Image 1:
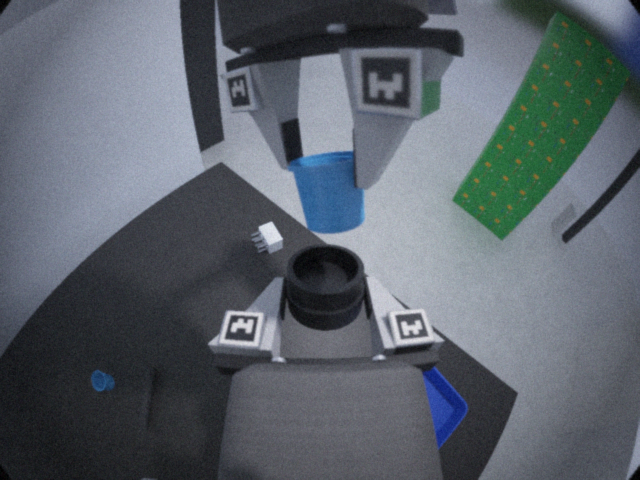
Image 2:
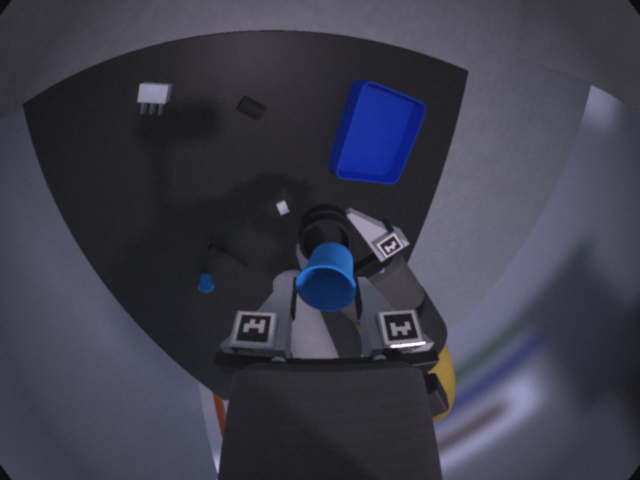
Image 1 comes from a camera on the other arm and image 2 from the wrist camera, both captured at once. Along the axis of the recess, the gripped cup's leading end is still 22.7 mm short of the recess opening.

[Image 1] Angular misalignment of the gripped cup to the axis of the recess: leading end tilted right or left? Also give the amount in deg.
9° right

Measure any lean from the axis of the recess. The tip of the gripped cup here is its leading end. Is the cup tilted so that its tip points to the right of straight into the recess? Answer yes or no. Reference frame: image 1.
yes
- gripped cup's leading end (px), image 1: (335, 220)
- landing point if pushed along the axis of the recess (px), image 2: (330, 240)
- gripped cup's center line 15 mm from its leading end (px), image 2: (328, 276)
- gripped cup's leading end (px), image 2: (332, 260)

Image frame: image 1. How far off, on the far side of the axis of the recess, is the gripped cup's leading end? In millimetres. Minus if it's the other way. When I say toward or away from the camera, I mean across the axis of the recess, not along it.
0.8
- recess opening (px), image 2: (326, 244)
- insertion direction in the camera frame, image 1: [0.00, 0.84, 0.55]
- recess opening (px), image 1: (325, 265)

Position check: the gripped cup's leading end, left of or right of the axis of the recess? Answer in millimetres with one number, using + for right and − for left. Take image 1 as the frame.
3.7

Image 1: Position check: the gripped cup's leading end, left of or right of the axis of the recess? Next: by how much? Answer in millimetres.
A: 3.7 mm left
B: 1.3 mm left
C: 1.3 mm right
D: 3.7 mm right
D

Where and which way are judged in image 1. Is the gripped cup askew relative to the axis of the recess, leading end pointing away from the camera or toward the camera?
toward
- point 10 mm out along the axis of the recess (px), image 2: (326, 252)
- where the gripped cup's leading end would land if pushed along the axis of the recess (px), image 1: (333, 264)

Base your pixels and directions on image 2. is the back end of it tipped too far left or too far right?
left
